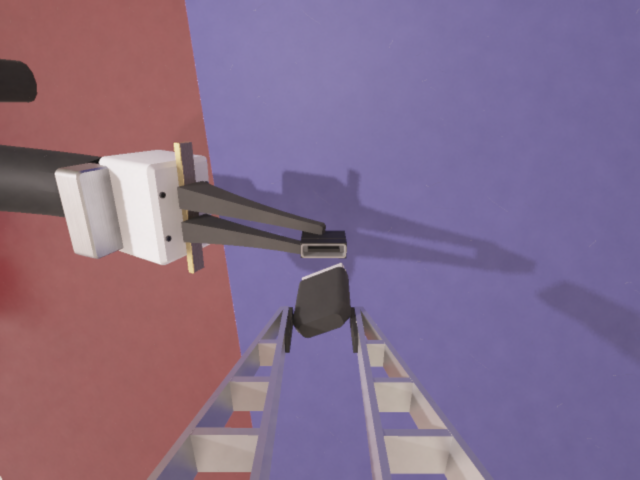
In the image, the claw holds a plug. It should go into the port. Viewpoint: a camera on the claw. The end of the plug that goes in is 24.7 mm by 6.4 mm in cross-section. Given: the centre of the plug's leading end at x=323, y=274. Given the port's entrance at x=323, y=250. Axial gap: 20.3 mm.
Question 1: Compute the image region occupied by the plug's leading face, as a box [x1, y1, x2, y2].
[301, 262, 346, 286]
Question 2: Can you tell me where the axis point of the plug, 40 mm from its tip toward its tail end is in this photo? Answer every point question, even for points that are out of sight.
x=321, y=318
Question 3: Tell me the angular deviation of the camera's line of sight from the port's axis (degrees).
22.9°
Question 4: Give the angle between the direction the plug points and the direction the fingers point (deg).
1.7°
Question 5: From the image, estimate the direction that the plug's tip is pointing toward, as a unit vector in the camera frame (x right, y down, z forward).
[0.04, -0.40, 0.92]
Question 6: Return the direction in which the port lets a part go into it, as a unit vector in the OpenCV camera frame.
[0.01, -0.36, 0.93]
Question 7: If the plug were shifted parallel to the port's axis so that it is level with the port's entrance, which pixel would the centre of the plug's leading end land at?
x=323, y=259
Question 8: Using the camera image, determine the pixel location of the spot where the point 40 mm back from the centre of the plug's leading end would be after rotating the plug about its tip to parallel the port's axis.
x=324, y=314
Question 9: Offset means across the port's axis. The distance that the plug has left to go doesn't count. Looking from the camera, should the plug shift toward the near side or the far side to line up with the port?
Near side
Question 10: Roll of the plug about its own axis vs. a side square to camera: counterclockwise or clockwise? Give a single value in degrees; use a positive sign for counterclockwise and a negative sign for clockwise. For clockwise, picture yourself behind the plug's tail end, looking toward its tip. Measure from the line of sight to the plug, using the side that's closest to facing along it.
26.9
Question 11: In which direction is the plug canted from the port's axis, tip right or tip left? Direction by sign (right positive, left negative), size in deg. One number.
1.8
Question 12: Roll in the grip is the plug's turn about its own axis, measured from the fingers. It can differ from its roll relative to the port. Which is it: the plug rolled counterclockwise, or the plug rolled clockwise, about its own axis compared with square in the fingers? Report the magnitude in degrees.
Counterclockwise, 24.4°
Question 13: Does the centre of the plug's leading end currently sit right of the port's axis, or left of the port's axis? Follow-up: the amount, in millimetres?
Right, 0.1 mm
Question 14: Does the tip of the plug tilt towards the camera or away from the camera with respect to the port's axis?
Towards
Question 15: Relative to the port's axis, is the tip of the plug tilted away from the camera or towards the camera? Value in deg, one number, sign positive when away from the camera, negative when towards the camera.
-2.6
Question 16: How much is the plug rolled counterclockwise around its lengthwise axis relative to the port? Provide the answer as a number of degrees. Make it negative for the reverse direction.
24.4
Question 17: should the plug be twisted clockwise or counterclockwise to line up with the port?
clockwise
